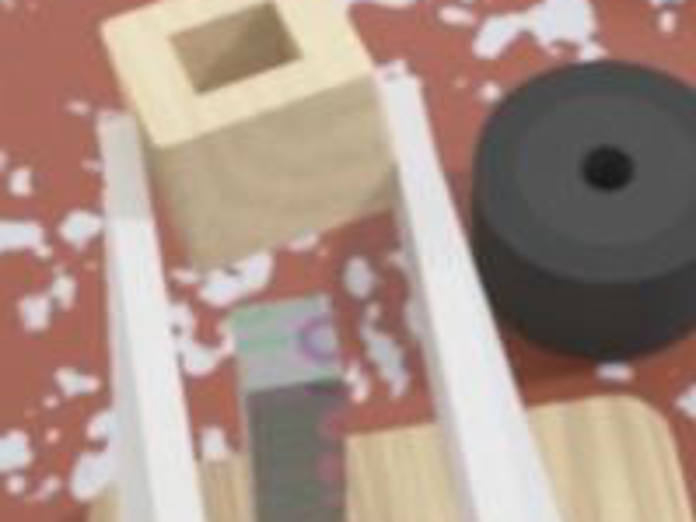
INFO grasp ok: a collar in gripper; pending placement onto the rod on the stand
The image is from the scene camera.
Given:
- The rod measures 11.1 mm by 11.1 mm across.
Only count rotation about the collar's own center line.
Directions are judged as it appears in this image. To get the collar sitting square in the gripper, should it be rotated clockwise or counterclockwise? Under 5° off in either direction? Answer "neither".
clockwise
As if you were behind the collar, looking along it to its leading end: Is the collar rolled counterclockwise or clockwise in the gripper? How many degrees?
counterclockwise, 9°
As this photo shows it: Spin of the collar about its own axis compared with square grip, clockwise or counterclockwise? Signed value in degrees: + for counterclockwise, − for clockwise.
9
